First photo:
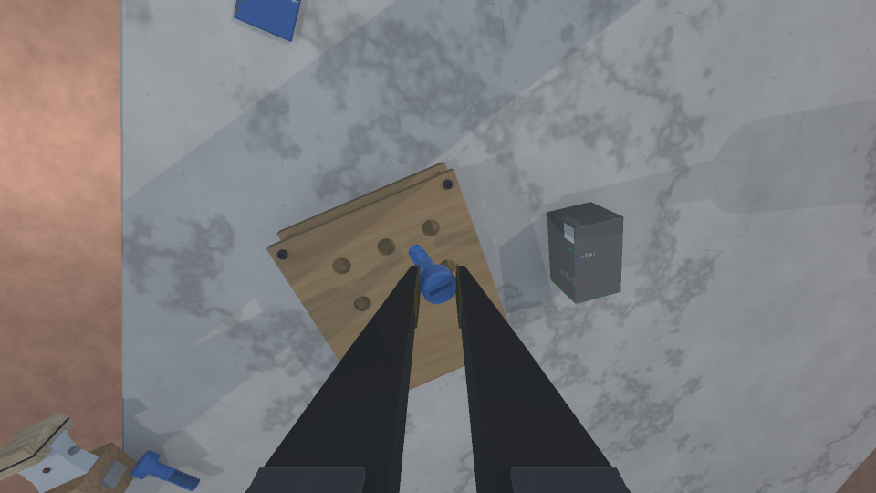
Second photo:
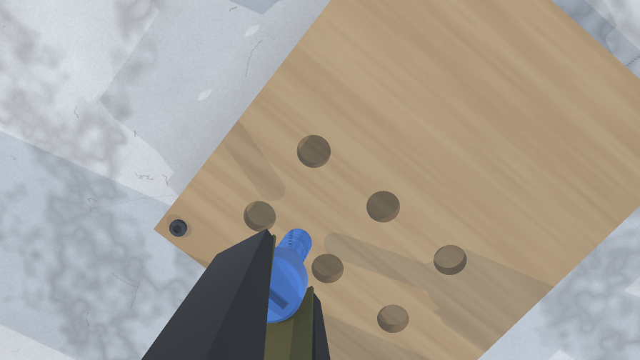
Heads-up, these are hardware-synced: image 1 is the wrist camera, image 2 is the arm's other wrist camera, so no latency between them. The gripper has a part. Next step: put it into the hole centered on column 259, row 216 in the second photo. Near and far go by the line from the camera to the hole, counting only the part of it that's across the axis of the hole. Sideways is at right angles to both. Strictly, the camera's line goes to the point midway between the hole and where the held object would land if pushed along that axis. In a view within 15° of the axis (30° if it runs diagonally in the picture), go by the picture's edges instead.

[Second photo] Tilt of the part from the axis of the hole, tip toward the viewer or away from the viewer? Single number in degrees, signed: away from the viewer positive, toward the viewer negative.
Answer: 5.8
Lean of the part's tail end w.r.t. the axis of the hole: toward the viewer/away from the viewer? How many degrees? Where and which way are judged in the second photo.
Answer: Toward, 5.8°
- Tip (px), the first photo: (415, 251)
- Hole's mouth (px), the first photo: (430, 228)
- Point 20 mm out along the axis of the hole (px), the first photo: (437, 241)
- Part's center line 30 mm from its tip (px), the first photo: (433, 278)
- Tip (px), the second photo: (298, 241)
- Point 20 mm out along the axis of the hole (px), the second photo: (246, 243)
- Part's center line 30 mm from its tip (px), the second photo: (276, 276)
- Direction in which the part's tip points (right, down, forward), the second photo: [0.12, -0.17, 0.98]
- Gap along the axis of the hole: 9 mm
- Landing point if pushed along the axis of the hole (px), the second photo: (301, 229)
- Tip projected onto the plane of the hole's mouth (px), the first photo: (413, 244)
